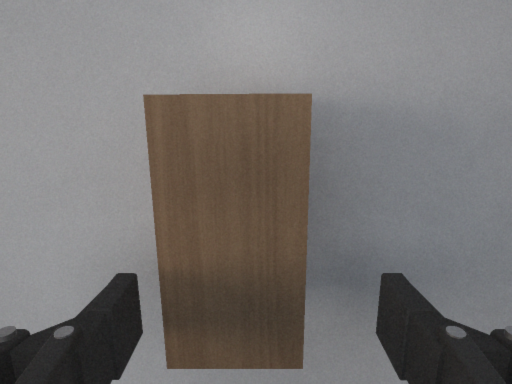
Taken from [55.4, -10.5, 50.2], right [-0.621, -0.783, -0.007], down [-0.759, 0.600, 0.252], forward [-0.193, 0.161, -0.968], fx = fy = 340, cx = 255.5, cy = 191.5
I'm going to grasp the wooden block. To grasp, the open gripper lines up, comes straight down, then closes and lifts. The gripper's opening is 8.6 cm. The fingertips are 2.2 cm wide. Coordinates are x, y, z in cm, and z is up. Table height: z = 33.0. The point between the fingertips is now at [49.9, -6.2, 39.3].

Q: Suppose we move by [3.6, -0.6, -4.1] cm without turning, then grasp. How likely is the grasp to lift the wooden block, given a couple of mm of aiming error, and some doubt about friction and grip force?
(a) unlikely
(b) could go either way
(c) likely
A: c
